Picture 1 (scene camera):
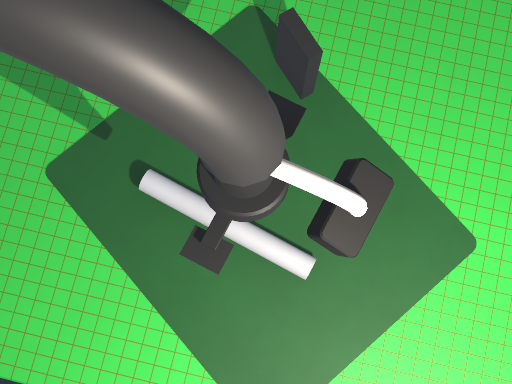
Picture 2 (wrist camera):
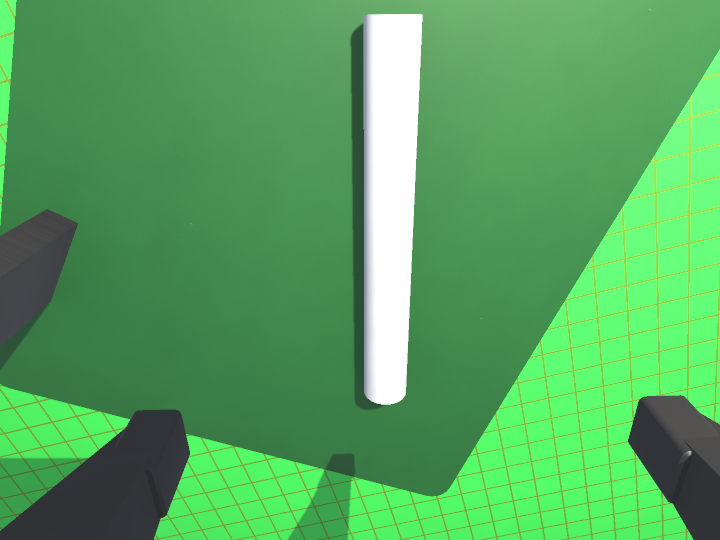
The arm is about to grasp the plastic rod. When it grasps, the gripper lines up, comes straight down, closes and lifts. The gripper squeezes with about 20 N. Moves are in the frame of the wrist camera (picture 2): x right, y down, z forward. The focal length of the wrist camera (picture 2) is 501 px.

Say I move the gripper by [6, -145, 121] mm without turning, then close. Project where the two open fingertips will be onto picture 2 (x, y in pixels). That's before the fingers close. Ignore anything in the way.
[291, 26] and [500, 21]

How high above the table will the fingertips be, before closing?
11 mm

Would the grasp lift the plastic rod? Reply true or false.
true
